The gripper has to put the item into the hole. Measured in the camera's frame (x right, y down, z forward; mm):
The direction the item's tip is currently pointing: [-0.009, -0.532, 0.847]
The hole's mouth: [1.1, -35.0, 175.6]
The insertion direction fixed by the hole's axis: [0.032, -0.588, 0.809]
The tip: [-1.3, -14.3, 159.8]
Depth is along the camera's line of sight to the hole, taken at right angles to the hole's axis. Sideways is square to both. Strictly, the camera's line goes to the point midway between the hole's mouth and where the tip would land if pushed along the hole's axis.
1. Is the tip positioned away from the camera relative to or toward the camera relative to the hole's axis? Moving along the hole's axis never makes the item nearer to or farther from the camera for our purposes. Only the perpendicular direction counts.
Away
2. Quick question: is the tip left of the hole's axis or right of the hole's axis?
Left
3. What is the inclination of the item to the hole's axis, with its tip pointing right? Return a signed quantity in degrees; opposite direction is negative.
-2
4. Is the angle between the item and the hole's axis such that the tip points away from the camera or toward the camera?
Away
